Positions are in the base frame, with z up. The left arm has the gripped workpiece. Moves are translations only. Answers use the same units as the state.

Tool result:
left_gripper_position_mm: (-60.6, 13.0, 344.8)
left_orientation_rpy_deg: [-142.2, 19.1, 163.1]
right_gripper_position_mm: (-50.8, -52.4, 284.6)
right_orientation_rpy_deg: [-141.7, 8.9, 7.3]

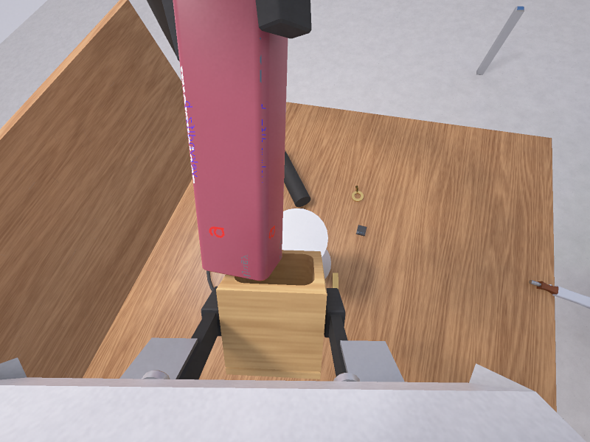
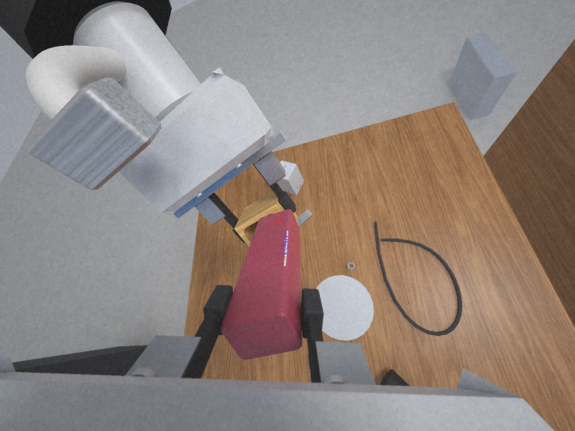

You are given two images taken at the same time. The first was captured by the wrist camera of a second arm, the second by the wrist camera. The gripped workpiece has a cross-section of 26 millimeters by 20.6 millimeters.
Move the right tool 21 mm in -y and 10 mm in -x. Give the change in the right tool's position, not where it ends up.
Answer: (-10.0, -21.0, 0.0)
